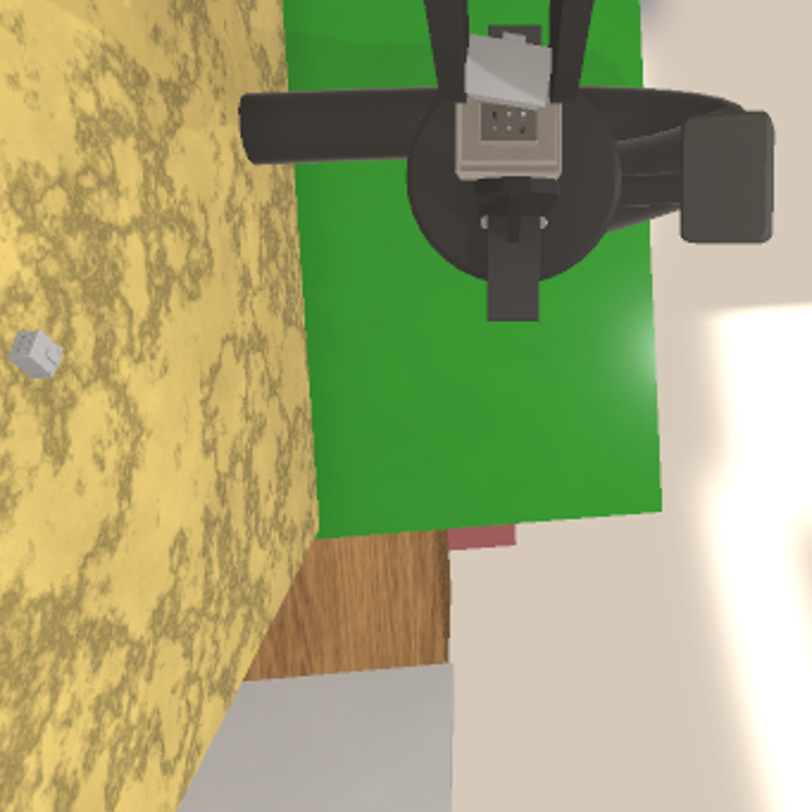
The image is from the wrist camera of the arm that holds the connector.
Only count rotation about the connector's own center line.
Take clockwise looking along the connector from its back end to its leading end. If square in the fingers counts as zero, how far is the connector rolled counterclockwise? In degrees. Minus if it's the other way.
-9

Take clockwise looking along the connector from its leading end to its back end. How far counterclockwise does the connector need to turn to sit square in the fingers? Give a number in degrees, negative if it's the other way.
-9

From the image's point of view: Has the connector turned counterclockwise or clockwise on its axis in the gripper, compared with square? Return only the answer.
clockwise
